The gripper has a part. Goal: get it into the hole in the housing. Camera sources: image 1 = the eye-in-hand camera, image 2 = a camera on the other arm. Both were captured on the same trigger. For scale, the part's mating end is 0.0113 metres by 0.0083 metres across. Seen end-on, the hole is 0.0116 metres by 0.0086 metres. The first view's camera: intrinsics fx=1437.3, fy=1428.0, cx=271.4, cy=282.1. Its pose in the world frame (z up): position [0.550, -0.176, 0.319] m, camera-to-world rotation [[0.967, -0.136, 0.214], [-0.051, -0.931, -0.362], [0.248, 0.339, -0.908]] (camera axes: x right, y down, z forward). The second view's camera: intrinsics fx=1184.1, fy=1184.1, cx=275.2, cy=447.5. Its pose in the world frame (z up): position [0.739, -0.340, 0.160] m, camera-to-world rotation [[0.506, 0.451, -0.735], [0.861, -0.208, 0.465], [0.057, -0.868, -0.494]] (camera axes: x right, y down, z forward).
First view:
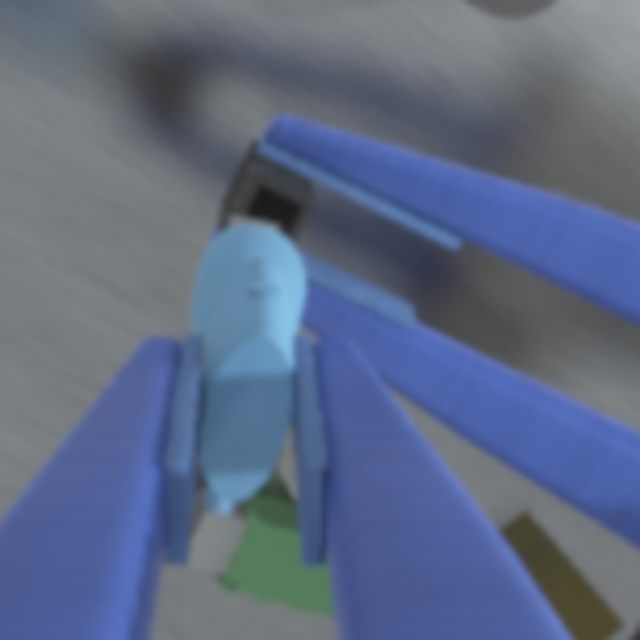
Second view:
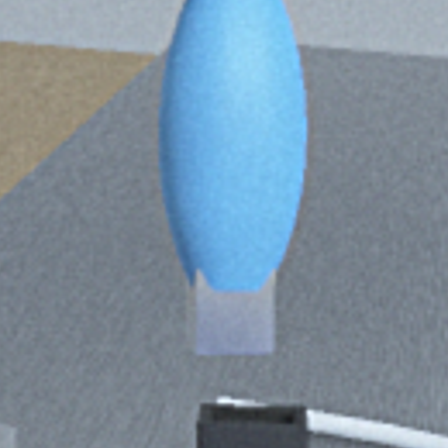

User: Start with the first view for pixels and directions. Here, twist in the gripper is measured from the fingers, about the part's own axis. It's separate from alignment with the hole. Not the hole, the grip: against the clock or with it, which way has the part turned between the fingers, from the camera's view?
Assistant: with

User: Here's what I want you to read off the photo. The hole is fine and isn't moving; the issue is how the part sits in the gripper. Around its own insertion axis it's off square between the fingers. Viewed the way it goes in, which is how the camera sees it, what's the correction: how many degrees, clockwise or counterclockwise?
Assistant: 11.3 degrees counterclockwise

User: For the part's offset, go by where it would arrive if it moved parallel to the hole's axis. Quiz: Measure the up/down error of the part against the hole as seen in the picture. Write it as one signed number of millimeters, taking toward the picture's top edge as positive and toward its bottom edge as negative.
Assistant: -2.6 mm

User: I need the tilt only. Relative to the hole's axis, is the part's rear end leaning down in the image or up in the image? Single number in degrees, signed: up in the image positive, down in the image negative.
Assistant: 0.0

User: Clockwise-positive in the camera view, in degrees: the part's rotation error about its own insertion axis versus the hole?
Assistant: -14.5°

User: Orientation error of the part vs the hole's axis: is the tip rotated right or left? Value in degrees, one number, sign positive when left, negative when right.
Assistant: 0.0

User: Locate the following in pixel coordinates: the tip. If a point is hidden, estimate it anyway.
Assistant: (248, 250)

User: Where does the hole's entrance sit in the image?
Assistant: (266, 224)

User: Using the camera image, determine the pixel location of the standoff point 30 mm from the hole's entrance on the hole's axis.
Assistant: (268, 265)

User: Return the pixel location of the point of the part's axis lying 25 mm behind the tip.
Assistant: (248, 288)

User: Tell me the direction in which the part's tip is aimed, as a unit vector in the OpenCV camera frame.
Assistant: [-0.01, -0.27, 0.96]

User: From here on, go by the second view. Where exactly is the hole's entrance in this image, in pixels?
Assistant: (253, 414)

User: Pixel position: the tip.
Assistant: (228, 349)

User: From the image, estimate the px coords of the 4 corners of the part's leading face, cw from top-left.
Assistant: (187, 345), (257, 344), (270, 353), (198, 355)

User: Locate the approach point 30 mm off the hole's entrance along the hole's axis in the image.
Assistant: (257, 206)

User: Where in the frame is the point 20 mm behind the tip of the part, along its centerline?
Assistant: (230, 210)

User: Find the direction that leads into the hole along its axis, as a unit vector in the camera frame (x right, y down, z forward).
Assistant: [-0.03, 0.96, 0.26]

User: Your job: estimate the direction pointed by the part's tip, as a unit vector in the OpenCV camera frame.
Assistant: [-0.03, 0.96, 0.26]

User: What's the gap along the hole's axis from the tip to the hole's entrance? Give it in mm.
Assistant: 9.2 mm

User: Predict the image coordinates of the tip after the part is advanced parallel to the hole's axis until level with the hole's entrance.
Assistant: (227, 411)

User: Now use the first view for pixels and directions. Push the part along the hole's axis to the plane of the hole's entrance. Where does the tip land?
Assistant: (248, 237)
